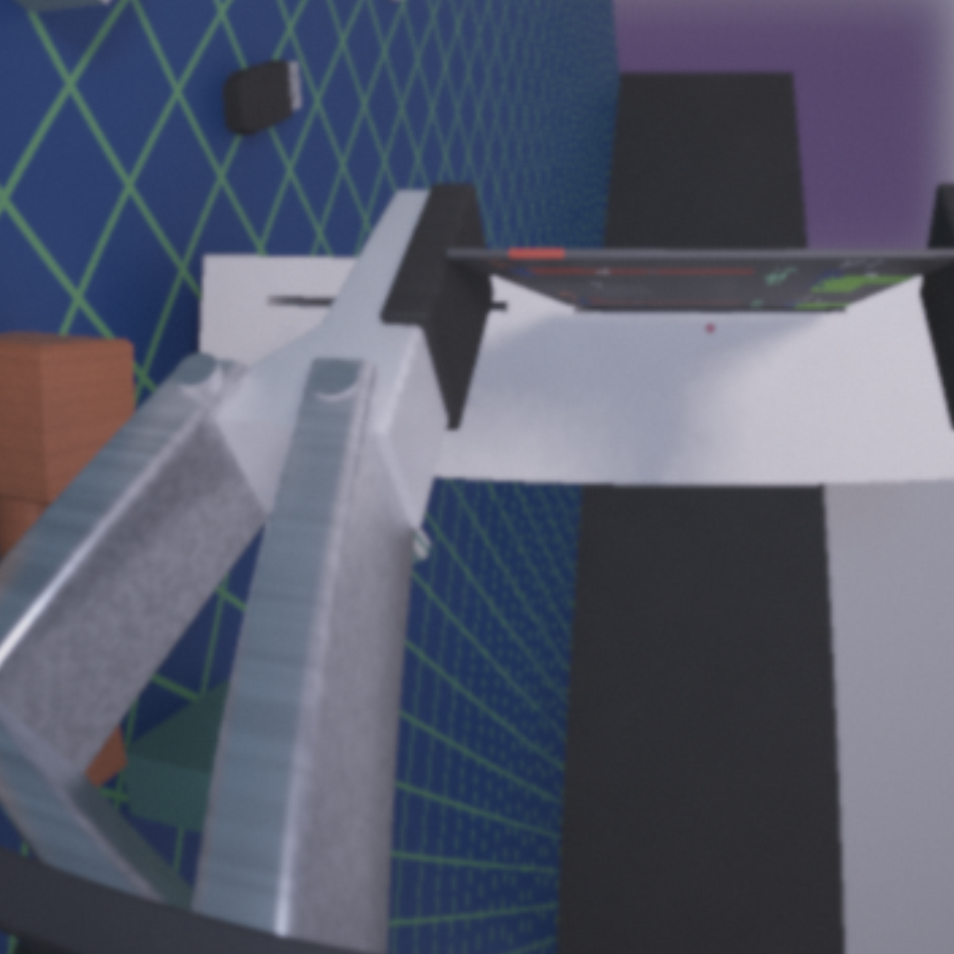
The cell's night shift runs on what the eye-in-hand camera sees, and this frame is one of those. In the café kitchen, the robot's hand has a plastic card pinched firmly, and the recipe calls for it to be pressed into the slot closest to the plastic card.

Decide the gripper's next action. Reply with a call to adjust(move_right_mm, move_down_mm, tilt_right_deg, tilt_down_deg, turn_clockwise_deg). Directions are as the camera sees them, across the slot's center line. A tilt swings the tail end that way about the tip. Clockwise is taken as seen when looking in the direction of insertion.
adjust(0.3, 0.1, 0, 0, 0)
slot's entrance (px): (710,308)
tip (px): (708,305)
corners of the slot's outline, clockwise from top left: (573,301), (847,301), (847,313), (573,313)
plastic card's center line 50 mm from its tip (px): (706,283)
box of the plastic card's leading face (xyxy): [576, 302, 841, 306]
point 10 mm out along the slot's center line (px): (709,305)
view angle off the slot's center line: 4 degrees
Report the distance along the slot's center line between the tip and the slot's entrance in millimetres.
Unclear when looking along the axis: roughly 0 to 12 mm. A side view would settle it.
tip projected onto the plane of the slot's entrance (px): (708,307)
